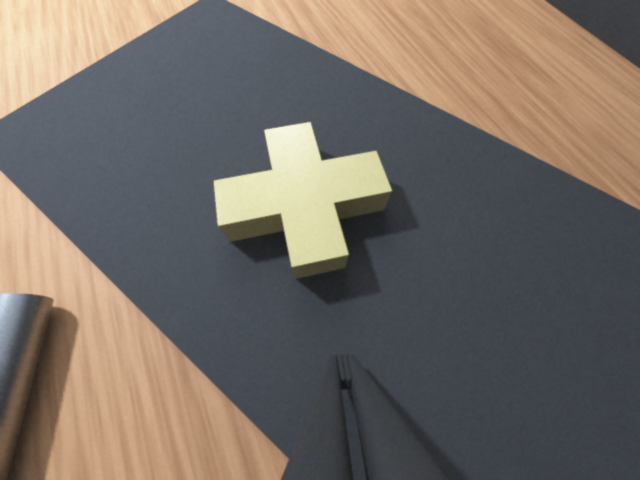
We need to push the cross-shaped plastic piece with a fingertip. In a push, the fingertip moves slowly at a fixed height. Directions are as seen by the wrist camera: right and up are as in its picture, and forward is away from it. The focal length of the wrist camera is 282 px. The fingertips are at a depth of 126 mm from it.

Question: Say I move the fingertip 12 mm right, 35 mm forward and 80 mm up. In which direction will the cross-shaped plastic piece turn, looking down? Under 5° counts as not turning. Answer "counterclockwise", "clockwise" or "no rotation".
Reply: counterclockwise

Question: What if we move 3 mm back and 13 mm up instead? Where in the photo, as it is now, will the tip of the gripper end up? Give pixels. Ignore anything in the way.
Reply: [342, 331]

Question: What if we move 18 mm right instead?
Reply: [382, 358]

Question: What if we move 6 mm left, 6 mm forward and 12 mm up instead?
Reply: [328, 327]
